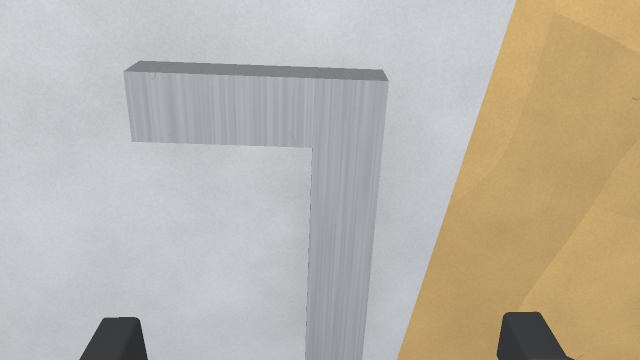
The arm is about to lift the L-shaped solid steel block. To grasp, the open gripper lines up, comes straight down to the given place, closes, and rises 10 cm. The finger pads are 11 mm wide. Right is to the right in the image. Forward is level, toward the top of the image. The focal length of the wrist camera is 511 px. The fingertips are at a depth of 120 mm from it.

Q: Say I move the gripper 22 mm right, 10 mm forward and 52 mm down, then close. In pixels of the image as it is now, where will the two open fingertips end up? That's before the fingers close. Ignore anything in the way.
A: (258, 200) and (519, 197)

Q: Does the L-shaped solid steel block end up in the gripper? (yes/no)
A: yes
